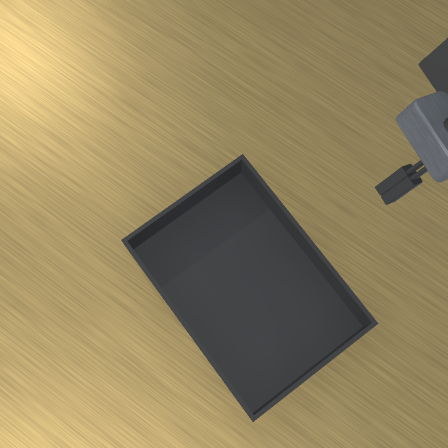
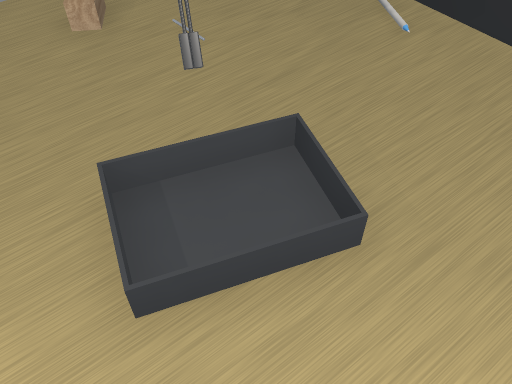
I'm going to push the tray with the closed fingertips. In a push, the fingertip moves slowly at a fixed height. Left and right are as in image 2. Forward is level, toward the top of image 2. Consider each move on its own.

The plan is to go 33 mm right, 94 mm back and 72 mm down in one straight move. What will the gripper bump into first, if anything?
The tray

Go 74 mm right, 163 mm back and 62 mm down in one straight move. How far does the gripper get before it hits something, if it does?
About 77 mm
